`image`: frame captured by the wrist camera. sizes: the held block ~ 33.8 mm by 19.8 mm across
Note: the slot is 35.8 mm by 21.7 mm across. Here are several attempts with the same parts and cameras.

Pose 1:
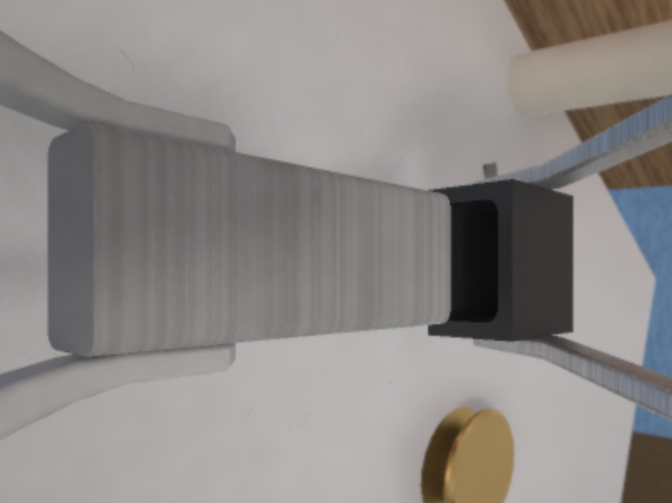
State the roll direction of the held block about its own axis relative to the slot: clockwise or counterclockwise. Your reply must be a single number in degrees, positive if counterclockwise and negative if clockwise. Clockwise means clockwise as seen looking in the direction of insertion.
0

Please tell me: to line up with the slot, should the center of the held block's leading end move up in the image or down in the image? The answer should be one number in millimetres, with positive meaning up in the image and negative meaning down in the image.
0.0

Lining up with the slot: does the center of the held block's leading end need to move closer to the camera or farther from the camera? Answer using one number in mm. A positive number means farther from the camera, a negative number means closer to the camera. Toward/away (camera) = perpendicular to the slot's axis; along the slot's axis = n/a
0.0

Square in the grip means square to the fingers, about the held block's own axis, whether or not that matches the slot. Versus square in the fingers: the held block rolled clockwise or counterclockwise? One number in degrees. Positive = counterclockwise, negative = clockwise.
0

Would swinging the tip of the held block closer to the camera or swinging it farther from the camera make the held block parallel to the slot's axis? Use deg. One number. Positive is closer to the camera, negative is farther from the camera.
0
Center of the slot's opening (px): (467, 261)
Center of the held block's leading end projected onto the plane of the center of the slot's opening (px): (467, 261)
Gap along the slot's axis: 20.0 mm

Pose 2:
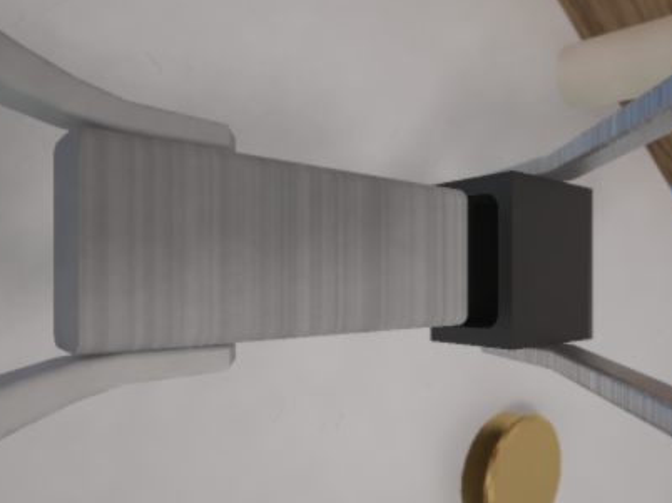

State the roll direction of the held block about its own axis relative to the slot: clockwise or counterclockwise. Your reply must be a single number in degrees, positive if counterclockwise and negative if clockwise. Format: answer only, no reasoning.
0

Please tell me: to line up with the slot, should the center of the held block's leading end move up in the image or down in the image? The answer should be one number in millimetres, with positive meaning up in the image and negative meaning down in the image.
-0.6

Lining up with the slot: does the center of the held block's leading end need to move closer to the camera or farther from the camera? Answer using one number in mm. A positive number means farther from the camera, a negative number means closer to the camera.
0.0

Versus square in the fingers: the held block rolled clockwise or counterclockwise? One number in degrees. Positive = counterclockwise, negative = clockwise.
0

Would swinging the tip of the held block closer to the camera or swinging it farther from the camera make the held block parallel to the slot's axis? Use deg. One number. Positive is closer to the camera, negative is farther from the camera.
0
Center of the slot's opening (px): (468, 261)
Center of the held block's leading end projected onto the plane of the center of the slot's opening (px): (468, 259)
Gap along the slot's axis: 10.1 mm

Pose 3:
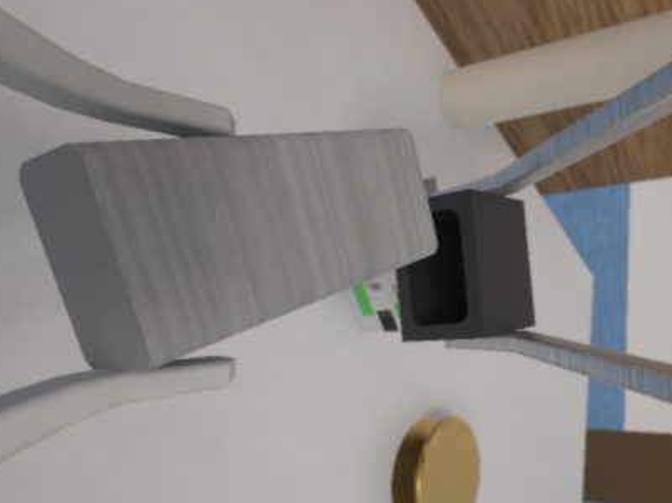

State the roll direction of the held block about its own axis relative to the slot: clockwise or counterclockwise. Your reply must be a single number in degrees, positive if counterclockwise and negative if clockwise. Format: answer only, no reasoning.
0

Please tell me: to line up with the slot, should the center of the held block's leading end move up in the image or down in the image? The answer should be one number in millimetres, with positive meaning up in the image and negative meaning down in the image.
-19.9

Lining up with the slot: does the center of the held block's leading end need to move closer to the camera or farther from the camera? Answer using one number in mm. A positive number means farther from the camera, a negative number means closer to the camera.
3.4

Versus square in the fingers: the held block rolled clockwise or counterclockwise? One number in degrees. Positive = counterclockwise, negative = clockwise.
5

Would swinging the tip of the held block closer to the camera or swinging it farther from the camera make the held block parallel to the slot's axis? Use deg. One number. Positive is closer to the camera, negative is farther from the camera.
2
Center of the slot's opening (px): (434, 268)
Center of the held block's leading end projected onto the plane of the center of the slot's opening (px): (448, 205)
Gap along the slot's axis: 25.3 mm

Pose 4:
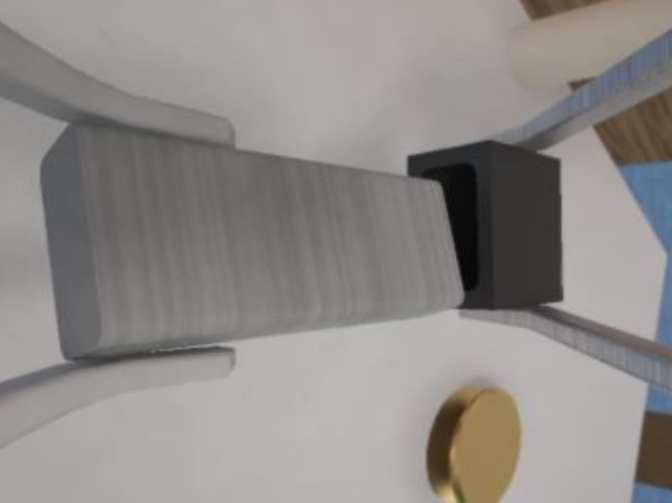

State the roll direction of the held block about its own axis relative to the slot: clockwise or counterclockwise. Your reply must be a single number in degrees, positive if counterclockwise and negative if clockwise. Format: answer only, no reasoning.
14

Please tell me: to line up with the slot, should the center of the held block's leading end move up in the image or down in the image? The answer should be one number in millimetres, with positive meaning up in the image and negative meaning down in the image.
6.1

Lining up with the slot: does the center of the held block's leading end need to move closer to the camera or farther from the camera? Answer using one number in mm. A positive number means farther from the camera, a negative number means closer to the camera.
2.8

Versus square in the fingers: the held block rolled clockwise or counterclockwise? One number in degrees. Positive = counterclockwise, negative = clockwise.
14

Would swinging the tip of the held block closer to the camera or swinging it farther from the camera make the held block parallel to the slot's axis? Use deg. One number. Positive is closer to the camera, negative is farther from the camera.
0
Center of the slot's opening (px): (447, 228)
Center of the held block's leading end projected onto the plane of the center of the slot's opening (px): (454, 250)
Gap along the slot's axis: 11.6 mm

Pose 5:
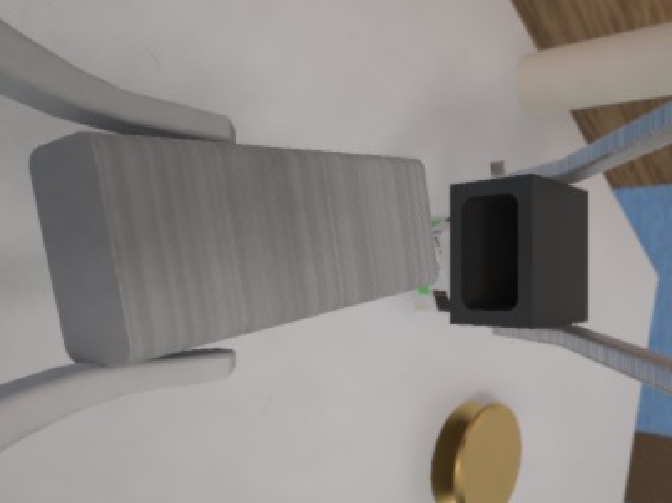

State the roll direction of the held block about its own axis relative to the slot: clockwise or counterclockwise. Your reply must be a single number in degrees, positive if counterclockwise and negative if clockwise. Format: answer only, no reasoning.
3

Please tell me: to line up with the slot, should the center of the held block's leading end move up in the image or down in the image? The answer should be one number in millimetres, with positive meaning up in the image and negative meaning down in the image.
-5.4

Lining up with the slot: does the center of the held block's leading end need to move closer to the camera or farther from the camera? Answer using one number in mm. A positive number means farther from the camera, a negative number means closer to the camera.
-7.6

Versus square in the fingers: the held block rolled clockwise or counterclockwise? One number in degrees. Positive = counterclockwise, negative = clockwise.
3

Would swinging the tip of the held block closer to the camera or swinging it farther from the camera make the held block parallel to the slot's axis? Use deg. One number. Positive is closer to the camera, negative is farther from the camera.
8
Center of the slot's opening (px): (488, 252)
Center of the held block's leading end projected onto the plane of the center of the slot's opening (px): (471, 233)
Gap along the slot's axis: 30.8 mm

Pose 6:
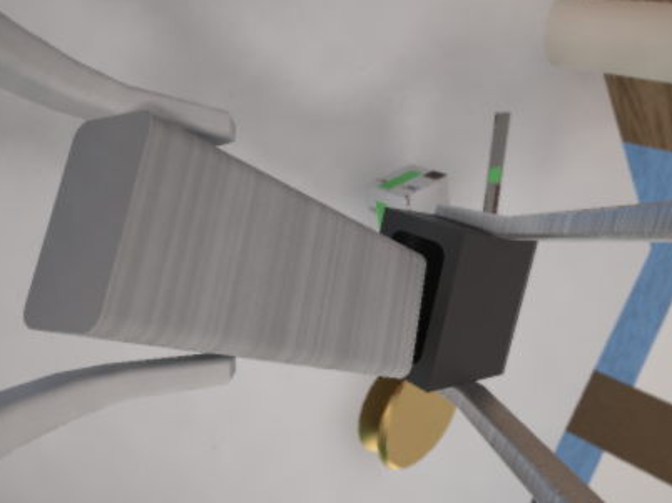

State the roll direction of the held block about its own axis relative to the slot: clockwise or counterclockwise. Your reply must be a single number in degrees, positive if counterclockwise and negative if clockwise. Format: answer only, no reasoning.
17

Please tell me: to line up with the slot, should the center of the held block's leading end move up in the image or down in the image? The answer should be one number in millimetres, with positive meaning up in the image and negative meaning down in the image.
4.5

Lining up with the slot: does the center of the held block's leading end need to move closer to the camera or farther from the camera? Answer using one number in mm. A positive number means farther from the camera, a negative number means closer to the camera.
0.5

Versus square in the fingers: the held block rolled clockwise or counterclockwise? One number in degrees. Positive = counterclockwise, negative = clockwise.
-1

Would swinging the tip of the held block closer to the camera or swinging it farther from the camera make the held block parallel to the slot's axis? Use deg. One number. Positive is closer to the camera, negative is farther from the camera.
11
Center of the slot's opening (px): (405, 296)
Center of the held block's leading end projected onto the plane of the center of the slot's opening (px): (407, 312)
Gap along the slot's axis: 7.3 mm

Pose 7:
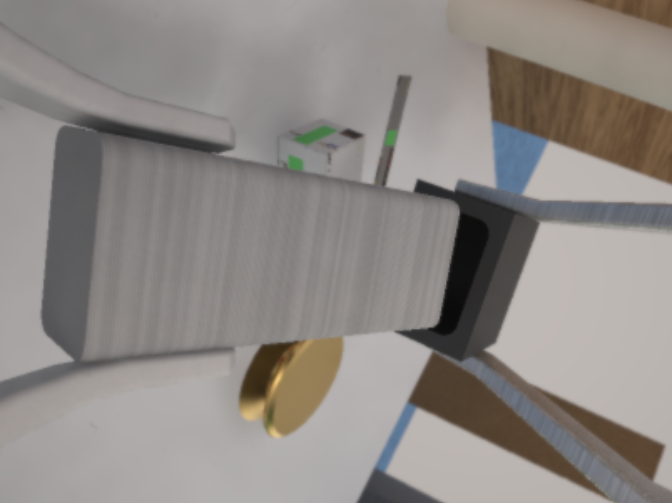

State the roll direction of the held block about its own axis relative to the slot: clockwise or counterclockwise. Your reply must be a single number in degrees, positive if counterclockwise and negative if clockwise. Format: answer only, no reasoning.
7

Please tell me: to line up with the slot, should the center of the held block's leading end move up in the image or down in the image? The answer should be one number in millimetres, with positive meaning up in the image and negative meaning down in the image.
-3.1

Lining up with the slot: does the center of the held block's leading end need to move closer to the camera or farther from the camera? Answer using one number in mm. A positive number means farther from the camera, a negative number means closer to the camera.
0.8

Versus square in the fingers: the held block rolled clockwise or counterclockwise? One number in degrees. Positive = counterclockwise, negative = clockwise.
-14

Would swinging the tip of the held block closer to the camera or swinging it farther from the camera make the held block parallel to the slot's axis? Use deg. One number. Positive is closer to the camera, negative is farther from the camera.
-19
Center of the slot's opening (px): (439, 269)
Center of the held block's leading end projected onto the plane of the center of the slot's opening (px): (441, 259)
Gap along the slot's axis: 14.5 mm

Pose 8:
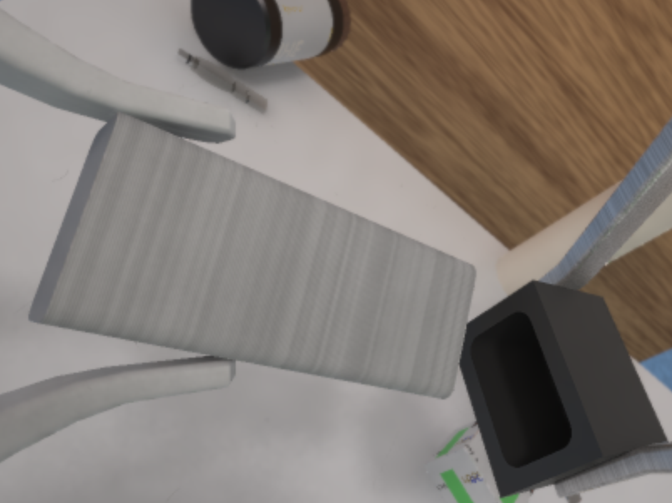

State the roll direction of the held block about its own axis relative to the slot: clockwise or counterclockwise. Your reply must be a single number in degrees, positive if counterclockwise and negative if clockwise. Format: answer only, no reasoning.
-30

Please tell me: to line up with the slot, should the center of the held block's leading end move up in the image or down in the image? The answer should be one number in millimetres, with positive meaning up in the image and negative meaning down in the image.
-13.9

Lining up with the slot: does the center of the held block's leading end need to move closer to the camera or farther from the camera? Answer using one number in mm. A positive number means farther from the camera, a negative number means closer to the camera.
-14.7

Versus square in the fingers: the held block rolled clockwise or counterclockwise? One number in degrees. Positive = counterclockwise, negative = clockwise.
1

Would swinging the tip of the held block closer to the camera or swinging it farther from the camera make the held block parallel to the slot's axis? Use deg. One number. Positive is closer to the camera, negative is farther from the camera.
-4
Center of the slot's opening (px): (516, 388)
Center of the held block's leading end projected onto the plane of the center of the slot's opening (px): (475, 332)
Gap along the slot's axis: 13.9 mm
